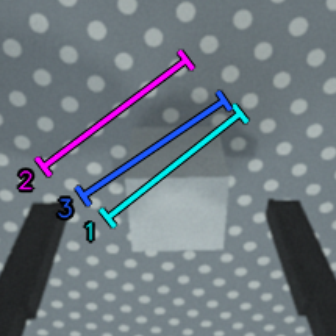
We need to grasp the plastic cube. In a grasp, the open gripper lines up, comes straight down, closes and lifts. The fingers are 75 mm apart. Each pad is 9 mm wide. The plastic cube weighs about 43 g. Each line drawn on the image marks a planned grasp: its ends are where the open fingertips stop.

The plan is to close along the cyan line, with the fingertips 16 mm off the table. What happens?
It slips out as the fingers close.
